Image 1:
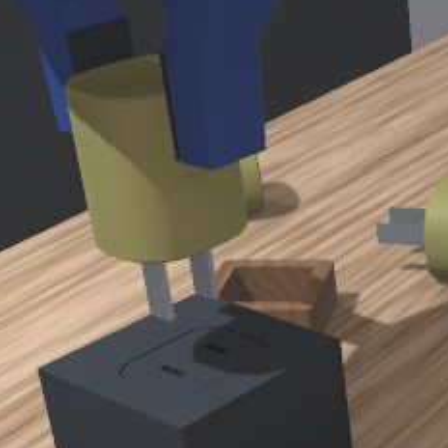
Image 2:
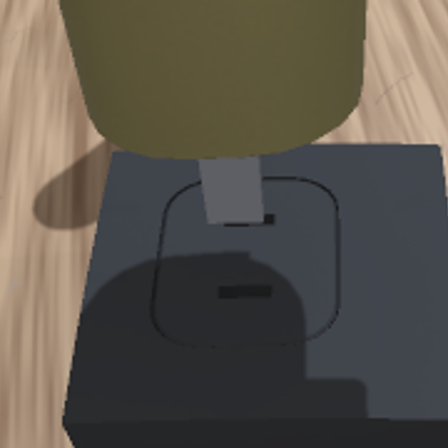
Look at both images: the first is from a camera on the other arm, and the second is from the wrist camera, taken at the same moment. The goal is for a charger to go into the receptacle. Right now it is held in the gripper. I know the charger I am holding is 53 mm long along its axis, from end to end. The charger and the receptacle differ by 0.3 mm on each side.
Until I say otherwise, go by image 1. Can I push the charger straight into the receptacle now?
Yes. It's lined up and straight, so slide it straight in.

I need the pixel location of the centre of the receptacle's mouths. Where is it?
[194, 359]

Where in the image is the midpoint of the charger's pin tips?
[185, 307]

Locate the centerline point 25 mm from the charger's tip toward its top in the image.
[167, 202]

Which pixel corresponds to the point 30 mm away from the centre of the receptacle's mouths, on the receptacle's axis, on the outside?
[173, 237]

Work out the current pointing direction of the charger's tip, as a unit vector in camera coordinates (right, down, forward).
[0.03, 0.88, 0.47]

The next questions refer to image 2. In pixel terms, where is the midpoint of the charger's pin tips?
[239, 182]

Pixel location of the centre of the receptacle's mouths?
[247, 254]

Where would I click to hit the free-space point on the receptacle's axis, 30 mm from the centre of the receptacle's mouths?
[227, 73]

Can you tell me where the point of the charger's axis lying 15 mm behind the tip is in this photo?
[229, 86]

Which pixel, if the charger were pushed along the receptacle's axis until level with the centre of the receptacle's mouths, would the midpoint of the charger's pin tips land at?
[247, 254]

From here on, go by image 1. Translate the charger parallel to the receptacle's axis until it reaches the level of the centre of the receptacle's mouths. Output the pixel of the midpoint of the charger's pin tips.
[194, 359]

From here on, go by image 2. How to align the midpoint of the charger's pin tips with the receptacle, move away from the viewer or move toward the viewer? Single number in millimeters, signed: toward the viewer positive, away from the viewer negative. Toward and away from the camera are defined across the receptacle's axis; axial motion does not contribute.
0.1

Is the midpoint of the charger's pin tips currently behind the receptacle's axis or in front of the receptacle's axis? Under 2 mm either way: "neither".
neither
